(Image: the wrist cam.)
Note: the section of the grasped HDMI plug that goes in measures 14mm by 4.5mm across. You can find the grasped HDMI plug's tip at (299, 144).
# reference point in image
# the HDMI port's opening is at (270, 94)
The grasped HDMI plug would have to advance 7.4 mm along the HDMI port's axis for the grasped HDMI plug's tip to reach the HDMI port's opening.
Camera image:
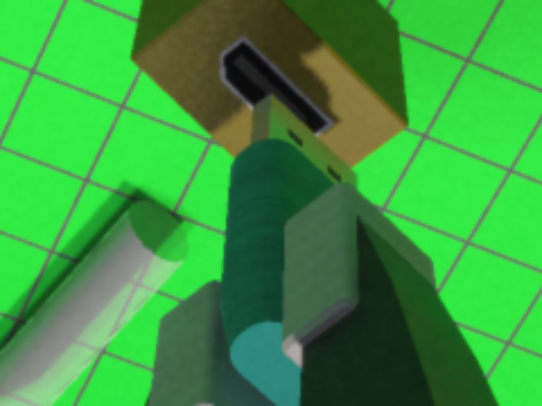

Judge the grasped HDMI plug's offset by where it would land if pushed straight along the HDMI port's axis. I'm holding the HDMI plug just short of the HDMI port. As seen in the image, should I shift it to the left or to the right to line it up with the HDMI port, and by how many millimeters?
To the left, 3.4 mm
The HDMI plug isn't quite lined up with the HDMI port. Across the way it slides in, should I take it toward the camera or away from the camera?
toward
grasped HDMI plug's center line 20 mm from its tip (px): (298, 266)
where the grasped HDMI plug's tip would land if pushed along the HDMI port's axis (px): (299, 106)
